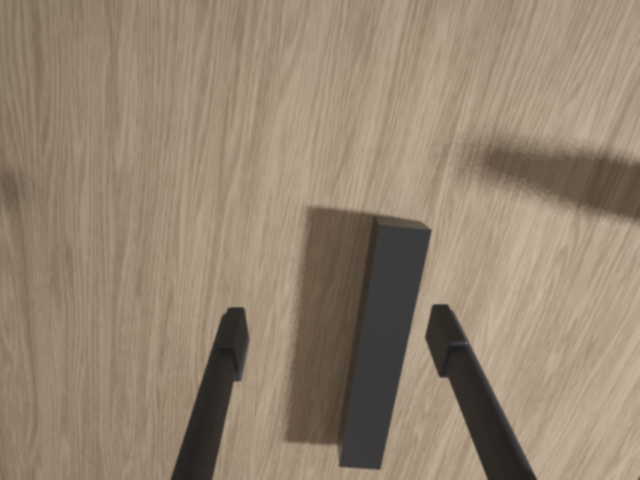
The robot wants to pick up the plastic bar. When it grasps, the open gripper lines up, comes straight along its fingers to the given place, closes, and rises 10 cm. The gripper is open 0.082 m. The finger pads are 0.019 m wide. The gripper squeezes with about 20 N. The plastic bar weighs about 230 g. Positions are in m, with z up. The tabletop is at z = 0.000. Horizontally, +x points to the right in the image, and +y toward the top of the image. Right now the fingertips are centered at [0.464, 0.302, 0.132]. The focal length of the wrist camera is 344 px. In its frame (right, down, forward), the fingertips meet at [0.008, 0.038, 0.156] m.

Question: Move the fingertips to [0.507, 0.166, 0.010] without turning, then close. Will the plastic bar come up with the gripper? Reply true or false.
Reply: true

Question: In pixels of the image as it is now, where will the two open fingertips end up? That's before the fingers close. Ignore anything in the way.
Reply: [329, 385] and [419, 383]

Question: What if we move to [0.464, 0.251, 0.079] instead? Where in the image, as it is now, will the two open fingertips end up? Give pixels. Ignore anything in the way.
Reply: [267, 350] and [394, 348]

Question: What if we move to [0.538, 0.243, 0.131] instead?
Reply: [401, 422] and [560, 419]
